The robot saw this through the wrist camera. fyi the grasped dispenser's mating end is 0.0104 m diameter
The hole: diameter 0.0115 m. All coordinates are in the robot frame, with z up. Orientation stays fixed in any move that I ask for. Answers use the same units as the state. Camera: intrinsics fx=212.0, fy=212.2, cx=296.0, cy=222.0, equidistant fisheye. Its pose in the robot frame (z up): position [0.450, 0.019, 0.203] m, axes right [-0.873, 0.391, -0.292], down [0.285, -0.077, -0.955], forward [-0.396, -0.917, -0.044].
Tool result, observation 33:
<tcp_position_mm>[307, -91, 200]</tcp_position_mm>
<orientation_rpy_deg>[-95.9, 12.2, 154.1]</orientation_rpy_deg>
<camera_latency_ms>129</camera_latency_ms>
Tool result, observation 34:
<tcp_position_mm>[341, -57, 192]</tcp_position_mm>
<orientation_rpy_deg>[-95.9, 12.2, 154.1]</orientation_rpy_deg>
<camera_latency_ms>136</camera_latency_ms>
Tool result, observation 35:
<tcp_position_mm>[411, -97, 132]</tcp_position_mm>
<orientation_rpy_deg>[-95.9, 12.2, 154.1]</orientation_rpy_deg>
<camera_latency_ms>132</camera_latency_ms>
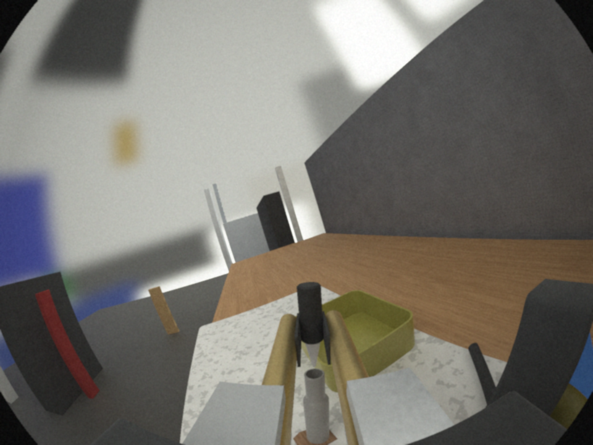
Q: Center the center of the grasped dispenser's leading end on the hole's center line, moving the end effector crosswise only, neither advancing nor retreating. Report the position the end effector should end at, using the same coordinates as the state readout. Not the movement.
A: [411, -97, 132]
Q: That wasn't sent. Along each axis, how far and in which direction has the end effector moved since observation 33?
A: [104, -6, -68]
